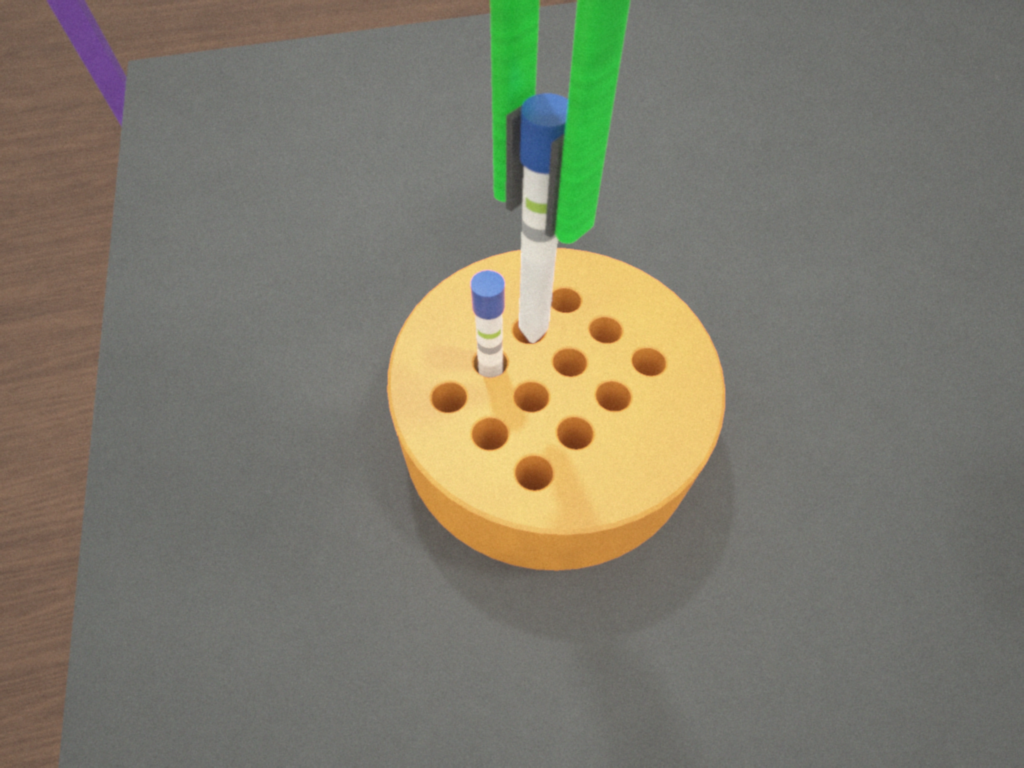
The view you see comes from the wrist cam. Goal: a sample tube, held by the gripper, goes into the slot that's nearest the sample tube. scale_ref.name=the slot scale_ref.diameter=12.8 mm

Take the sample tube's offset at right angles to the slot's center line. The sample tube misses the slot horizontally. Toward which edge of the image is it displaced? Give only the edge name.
left
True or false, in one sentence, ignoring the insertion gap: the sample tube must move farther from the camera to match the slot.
True, it must move farther from the camera.
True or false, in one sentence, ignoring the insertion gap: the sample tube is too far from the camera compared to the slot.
False, it is not too far from the camera.
